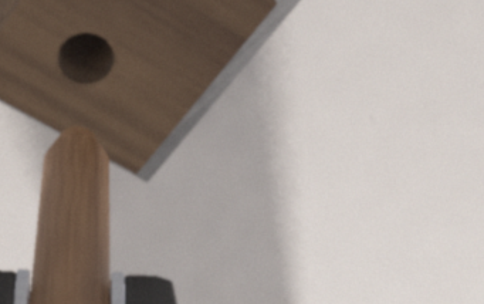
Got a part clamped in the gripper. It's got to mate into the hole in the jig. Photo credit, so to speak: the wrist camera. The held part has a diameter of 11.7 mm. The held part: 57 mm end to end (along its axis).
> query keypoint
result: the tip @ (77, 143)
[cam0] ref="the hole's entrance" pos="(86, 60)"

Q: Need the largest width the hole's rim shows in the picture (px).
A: 57 px

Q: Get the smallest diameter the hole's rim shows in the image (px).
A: 51 px

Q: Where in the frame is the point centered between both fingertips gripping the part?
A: (70, 286)

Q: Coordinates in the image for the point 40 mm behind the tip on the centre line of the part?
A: (70, 291)

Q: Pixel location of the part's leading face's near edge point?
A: (77, 126)

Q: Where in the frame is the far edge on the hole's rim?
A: (85, 85)

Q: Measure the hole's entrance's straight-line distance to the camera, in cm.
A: 18.2 cm

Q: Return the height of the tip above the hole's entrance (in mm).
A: 30.3 mm

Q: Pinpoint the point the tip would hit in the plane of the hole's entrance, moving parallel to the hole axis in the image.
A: (79, 66)

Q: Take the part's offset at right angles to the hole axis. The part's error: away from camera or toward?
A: Away from the camera.

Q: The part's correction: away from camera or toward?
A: Toward the camera.

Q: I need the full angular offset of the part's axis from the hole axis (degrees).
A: 1 deg
